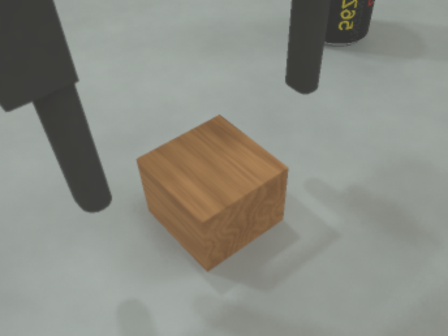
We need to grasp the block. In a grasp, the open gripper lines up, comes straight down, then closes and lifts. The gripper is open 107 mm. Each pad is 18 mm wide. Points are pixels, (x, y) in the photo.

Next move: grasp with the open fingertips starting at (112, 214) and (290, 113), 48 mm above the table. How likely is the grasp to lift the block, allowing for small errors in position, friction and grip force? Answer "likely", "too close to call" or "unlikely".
unlikely
